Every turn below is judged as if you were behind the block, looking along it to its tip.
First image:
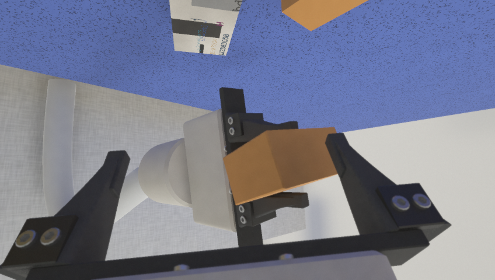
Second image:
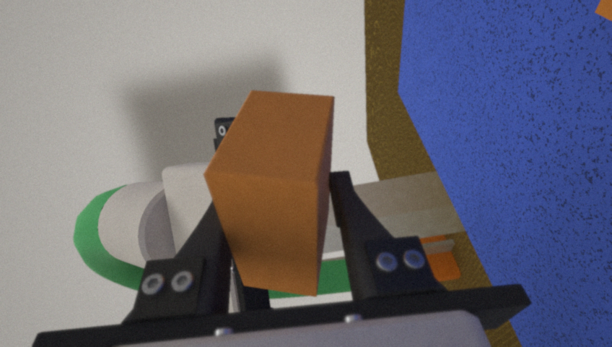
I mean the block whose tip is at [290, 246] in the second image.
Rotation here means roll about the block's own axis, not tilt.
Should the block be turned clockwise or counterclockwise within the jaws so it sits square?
Counterclockwise
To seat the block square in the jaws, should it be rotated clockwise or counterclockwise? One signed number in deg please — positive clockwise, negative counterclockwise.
-15
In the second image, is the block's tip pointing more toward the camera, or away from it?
Away
